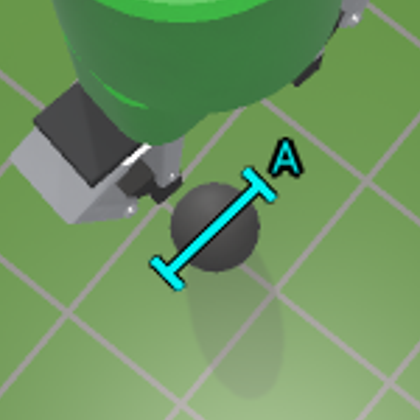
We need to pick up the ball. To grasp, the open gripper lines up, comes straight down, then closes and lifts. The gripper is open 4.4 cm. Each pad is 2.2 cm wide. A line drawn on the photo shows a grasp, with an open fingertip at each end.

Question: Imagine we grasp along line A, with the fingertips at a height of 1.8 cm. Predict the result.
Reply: It's held firmly, and lifts cleanly.
